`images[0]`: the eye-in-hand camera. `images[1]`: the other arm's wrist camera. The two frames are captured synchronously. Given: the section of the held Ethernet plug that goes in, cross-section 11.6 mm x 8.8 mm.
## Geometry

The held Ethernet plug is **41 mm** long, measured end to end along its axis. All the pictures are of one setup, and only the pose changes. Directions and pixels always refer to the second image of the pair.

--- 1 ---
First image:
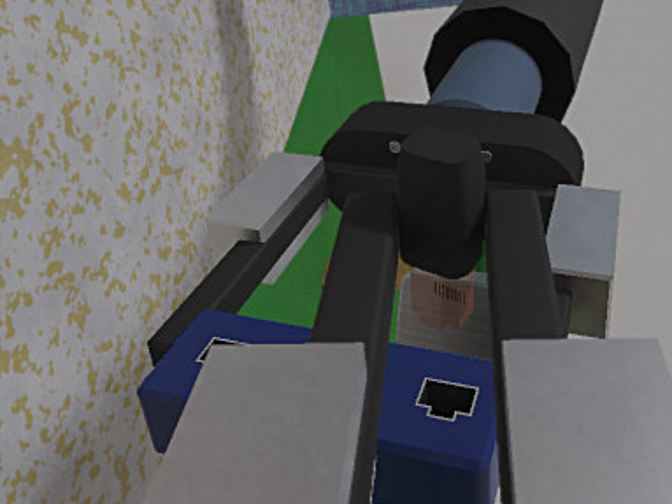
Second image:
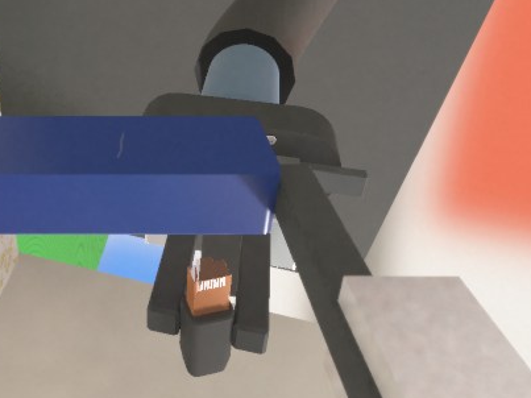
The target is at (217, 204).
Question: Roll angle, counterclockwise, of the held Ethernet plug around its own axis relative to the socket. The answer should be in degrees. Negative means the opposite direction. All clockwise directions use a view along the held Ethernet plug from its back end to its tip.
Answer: -12
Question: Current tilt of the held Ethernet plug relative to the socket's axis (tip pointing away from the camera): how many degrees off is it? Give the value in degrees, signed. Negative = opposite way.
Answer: -1
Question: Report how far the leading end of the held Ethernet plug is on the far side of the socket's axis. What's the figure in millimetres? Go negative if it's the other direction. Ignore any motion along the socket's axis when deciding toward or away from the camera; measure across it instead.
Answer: -2.0
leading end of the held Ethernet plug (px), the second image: (209, 270)

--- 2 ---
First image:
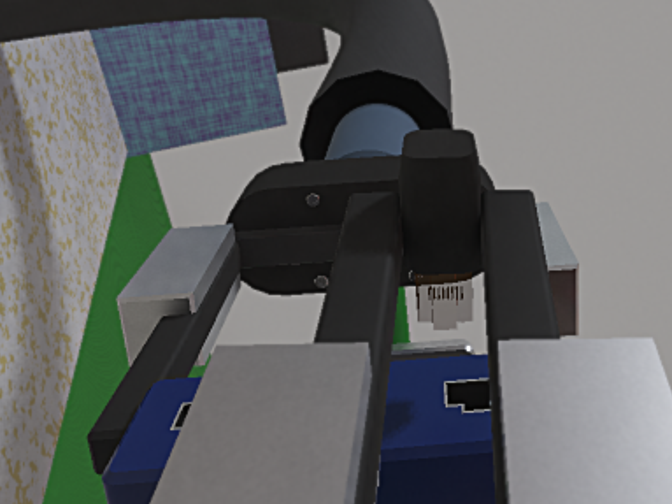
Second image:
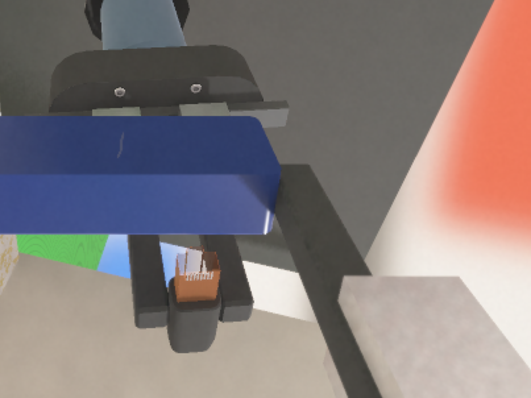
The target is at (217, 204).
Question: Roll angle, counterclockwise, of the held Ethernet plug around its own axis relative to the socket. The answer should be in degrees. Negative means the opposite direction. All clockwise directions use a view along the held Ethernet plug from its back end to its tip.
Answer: -4
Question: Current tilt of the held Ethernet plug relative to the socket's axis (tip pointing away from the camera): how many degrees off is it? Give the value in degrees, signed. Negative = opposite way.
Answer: -10
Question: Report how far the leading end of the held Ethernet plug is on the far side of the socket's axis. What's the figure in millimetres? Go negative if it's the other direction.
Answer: -6.8
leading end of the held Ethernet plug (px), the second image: (198, 261)

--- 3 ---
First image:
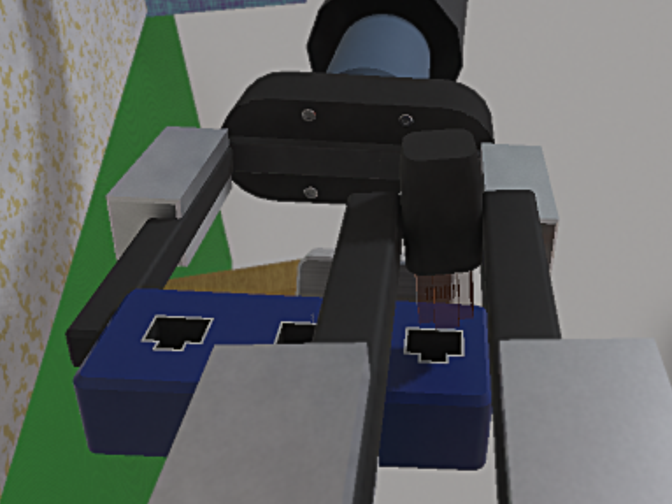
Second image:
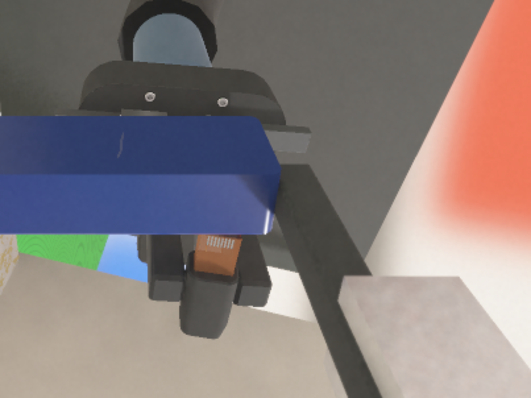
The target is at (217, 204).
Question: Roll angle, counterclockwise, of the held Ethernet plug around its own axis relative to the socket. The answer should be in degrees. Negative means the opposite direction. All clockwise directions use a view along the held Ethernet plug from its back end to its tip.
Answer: +7
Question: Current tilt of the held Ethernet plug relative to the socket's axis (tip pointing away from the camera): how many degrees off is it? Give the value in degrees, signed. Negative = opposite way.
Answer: -1
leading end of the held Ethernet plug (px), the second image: (221, 228)

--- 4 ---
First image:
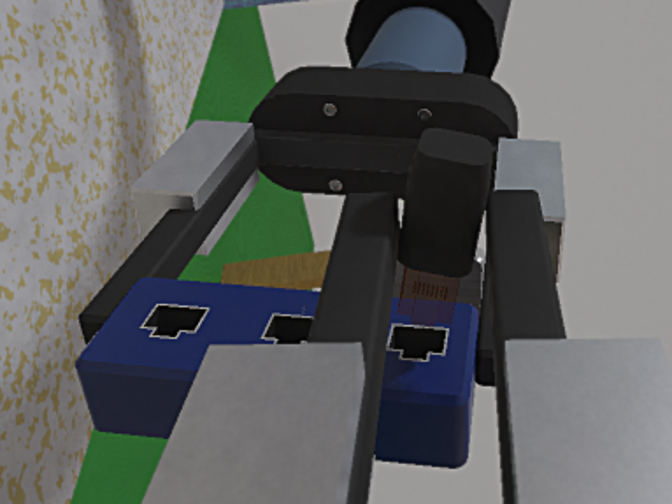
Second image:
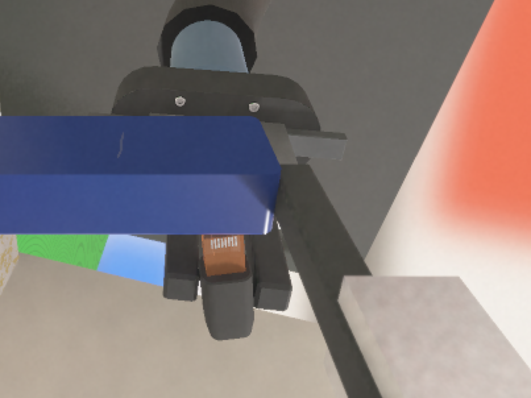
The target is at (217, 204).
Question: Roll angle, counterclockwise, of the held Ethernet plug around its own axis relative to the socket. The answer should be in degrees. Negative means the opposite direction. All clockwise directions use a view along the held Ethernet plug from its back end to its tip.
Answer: -1
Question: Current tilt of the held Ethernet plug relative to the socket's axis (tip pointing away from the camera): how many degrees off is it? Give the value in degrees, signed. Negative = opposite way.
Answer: -2
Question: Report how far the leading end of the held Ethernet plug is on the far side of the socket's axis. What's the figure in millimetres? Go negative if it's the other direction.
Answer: +0.6
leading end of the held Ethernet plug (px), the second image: (221, 228)

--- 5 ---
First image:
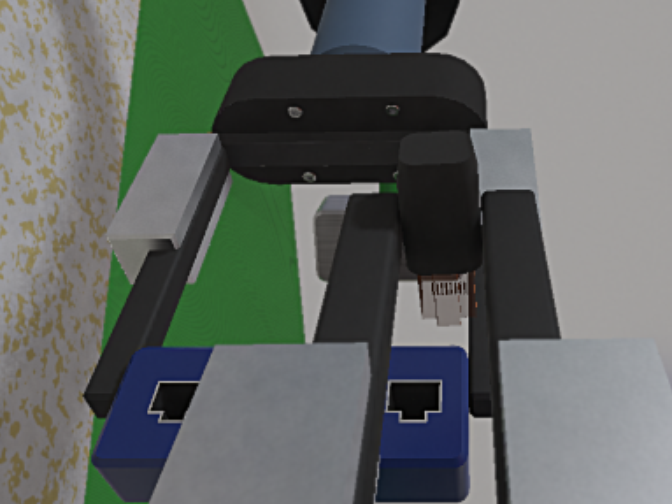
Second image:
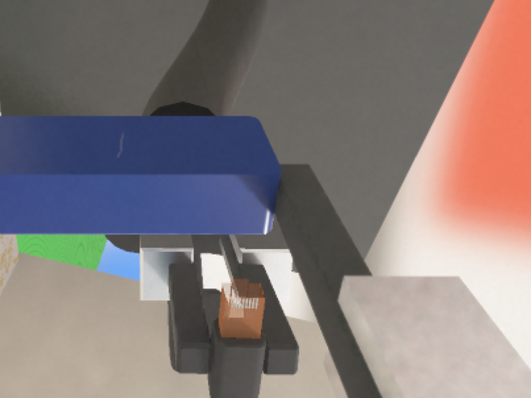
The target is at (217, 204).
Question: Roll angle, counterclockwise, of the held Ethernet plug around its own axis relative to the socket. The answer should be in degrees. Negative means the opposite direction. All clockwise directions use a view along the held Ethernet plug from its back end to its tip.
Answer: +1
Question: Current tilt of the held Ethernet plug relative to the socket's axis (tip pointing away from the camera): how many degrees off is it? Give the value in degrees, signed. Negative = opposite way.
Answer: +10
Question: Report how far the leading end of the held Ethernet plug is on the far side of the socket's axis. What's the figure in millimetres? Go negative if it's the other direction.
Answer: -3.1
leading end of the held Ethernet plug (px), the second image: (243, 289)
